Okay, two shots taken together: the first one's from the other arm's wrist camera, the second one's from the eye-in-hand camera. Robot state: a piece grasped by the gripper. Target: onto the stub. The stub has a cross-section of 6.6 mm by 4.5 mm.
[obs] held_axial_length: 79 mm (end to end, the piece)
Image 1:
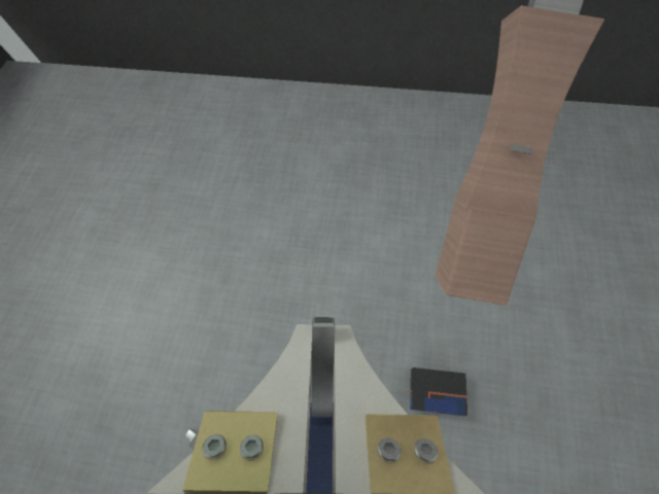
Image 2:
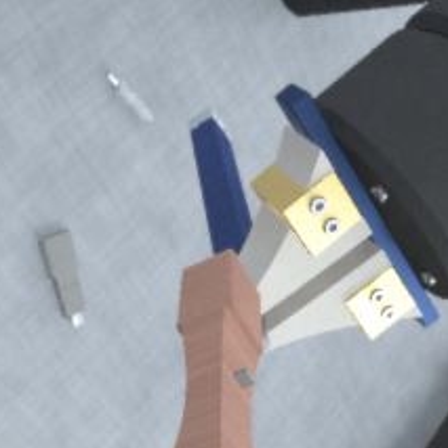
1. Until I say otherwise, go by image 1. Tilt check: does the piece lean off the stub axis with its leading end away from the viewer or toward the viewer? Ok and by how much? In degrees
6° toward
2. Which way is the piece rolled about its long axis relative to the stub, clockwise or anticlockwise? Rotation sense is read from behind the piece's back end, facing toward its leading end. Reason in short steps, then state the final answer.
Across its leading end, its midline runs from (439, 284) to (497, 295)
Matched to the stub, that would run from (439, 285) to (496, 293)
So it's rolled about 6° clockwise
So: clockwise
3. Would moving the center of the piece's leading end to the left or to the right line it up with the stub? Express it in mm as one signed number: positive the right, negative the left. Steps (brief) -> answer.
Leading end at (468, 289), stub at (323, 320)
Gap along the axis ≈ 15.4 mm
Pushed straight on, it lands at (458, 340)
Its miss has a component of 136.7 px to the right
Scale that way ≈ 3.66 px/mm
Offset = 136.7 / 3.66 = 37.3 mm
So: -37.3
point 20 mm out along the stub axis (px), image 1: (324, 256)
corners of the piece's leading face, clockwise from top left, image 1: (434, 275), (489, 285), (507, 306), (445, 295)
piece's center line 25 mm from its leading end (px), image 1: (498, 191)
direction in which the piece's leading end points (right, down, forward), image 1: [-0.16, 0.94, 0.30]
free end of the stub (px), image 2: (258, 345)
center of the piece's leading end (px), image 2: (221, 283)
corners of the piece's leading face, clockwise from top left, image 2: (180, 269), (231, 247), (261, 296), (212, 316)
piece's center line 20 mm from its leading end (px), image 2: (220, 338)
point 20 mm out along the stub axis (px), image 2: (270, 399)
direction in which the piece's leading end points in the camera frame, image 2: [0.01, -0.62, 0.79]
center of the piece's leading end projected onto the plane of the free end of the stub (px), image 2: (214, 243)
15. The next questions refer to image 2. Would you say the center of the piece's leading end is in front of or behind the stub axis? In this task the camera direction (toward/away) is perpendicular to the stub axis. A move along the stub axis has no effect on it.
in front
